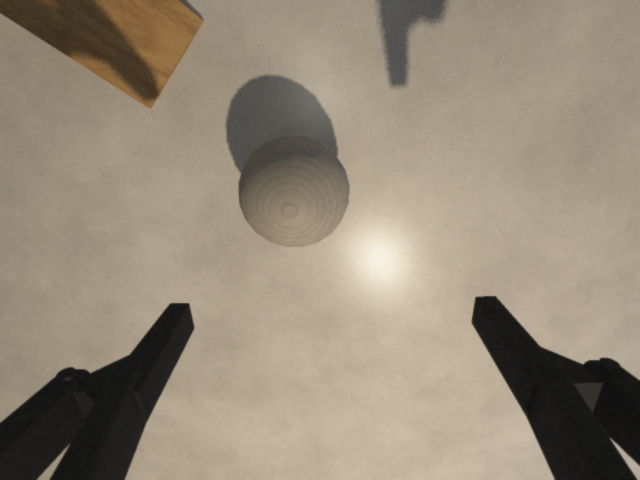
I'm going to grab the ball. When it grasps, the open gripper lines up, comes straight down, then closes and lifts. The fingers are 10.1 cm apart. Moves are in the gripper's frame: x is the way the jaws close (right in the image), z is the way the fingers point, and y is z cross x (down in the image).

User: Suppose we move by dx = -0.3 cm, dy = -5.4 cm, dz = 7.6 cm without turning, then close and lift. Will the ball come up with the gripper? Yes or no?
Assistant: No
